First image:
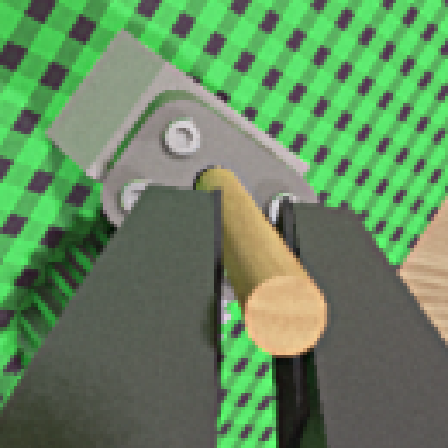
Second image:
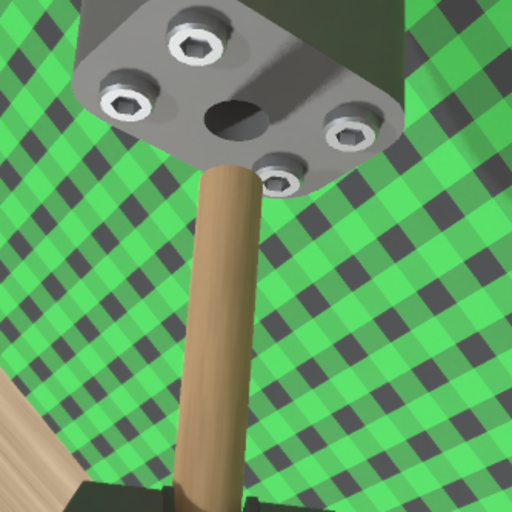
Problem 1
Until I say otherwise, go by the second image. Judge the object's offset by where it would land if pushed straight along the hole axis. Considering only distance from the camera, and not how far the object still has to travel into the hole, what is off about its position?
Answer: It is too far from the camera
